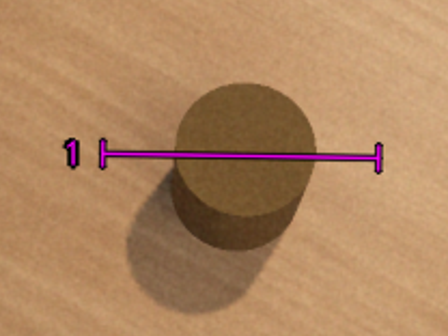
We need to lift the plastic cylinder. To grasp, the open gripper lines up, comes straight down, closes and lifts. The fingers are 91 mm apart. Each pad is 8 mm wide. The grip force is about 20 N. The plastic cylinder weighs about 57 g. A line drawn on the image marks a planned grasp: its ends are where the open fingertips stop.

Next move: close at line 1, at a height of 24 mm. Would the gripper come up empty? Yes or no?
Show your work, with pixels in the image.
Open fingertips: (102, 153) and (378, 158)
Way in: clear.
The fingers overlap it by 16 mm from their tips.
Width at the pads: 44 mm
Once gripped, the pads press on it about 5° from head-on.
Weight: about 57 g
Center of mass: (240, 169), 4 mm horizontally from the middle of where it's gripped
The pads can hold that.
Answer: No
